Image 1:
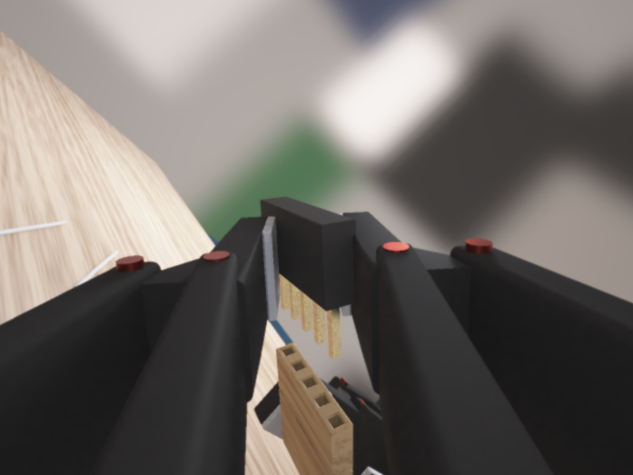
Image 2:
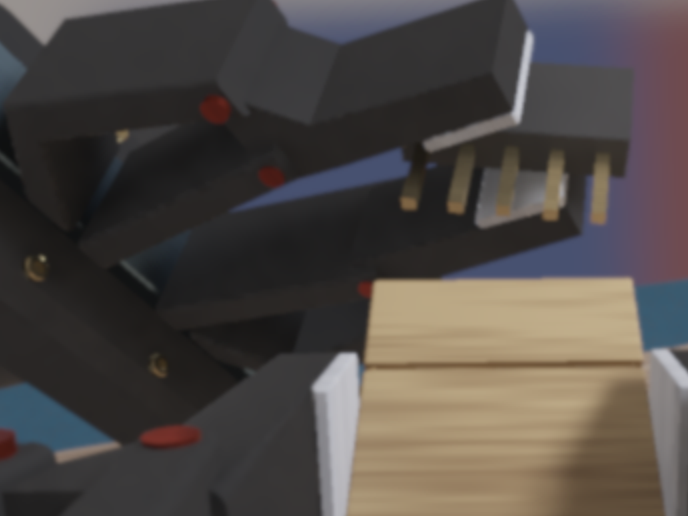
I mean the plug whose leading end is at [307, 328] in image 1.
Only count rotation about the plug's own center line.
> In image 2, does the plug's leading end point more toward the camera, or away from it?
toward

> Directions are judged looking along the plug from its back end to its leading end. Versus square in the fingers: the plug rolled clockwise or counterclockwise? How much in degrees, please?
25 degrees counterclockwise
